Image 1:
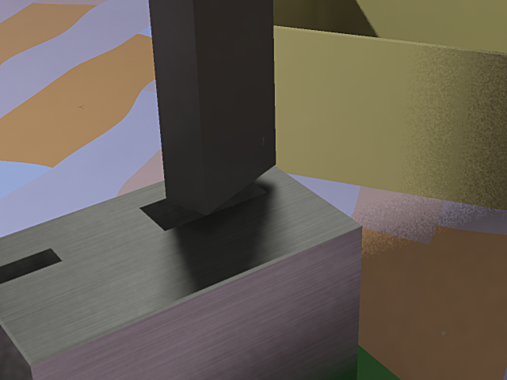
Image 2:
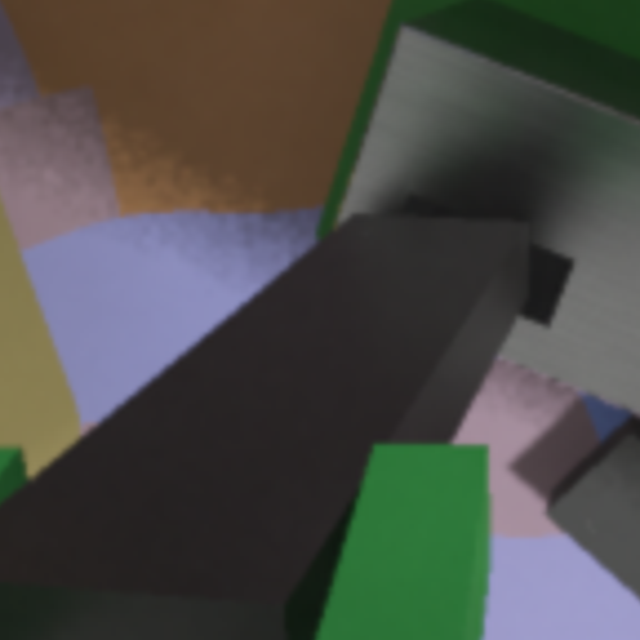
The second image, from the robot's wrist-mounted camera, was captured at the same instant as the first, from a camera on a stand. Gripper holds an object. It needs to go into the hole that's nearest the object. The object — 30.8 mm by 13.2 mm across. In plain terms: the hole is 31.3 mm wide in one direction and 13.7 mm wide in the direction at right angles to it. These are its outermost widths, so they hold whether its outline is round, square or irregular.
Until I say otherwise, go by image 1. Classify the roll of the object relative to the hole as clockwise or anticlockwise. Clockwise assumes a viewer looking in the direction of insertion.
Anticlockwise

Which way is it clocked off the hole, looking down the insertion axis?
Counterclockwise

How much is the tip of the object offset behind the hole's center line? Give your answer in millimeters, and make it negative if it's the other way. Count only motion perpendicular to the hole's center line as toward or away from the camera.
3.5

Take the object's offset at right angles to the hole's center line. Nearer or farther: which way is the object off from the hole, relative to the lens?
Farther

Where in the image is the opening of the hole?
(203, 200)

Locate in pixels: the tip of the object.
(222, 181)

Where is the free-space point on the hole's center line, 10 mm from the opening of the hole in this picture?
(201, 167)

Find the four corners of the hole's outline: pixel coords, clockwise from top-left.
(139, 207), (238, 171), (267, 192), (164, 231)

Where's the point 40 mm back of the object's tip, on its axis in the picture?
(215, 40)

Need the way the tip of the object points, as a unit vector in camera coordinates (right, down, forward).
[0.03, 0.86, 0.52]

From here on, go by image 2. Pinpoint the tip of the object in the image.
(440, 254)

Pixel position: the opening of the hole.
(479, 261)

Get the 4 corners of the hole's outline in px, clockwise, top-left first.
(408, 192), (576, 260), (549, 328), (384, 261)

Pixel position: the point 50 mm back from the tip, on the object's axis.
(347, 366)

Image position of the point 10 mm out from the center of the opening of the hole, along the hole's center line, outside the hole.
(466, 279)

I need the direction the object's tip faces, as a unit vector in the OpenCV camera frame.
[0.10, -0.26, 0.96]

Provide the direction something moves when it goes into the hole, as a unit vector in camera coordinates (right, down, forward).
[0.10, -0.26, 0.96]

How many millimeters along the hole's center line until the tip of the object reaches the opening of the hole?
3.2 mm

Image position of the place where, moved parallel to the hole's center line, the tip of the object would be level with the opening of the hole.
(445, 249)

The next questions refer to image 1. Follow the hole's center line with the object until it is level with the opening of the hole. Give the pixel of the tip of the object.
(223, 192)

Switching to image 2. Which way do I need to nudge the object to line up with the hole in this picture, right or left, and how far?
Right, 6.0 mm

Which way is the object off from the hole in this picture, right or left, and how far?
Left, 6.0 mm
